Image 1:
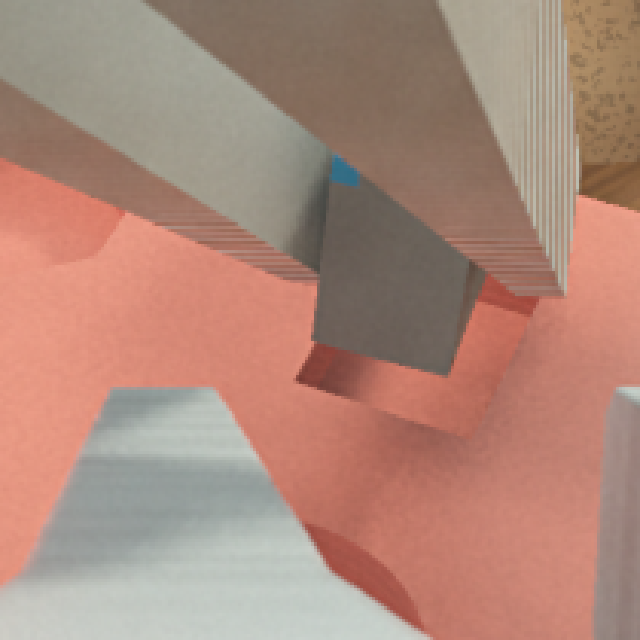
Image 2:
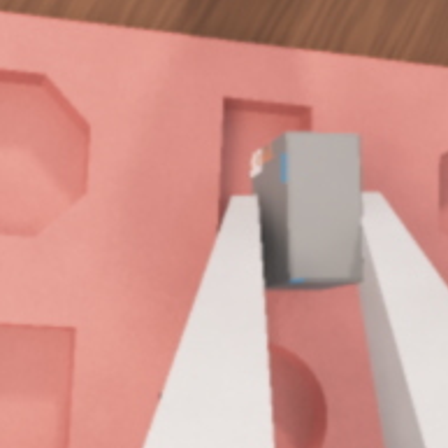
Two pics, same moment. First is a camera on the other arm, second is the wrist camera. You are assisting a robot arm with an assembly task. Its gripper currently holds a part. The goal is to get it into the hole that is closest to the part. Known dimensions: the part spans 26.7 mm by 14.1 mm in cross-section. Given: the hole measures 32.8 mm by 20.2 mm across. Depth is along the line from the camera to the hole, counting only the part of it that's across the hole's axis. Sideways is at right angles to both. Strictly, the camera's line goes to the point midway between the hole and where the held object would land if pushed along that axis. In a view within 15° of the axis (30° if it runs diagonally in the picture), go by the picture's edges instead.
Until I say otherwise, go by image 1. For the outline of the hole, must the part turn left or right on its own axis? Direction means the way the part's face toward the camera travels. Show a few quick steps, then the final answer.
Across its leading end, its midline runs from (352, 264) to (473, 295)
Matched to the hole, that would run from (353, 261) to (472, 297)
So it's rolled about 4° right
Answer: left
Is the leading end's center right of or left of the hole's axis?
left
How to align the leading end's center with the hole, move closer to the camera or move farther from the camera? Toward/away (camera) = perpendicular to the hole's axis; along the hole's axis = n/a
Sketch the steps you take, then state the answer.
Image 1: leading end at (412, 279), hole at (429, 318)
Image 2: leading end at (285, 223), hole at (265, 175)
Let g be the gap along the axis, d the offset away from image 1's camera, and s the offset to the right in image 1
s ≈ -2.5 mm
In image 1 it looks 3.6 mm out along the axis: 0.75 g + 0.66 d = 3.6
In image 2 it looks 10.1 mm across the axis (down is positive): -0.9 d + 0.44 s = 10.1
Solving: g = 15.8 mm, d = -12.4 mm
Answer: farther
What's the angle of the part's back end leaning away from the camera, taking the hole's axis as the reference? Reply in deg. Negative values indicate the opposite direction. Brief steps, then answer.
Leading end at (412, 279)
10 mm back along its center line: (424, 206)
If it were straight, that would be at (425, 205)
The difference has a component of 1.4 px closer to the camera
At about 6.24 px/mm, that's 1.4 / 6.24 = 0.2 mm
Its back end leans asin(0.2 / 10) = 1° that way, so its leading end points farther from the camera
Answer: -1
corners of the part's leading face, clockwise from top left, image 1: (384, 190), (502, 219), (442, 376), (317, 343)
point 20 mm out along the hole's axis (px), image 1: (454, 178)
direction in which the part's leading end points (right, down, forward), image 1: [0.02, 0.71, 0.70]
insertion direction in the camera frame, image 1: [0.00, 0.72, 0.69]
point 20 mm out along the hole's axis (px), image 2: (293, 157)
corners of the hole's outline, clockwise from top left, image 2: (223, 96), (312, 106), (307, 255), (216, 248)
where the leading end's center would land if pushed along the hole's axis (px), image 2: (263, 234)
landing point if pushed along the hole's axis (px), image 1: (393, 388)
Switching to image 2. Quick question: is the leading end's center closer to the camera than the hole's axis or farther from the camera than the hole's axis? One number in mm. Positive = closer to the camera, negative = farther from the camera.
7.0
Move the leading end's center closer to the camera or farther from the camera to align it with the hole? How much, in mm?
farther, 7.0 mm
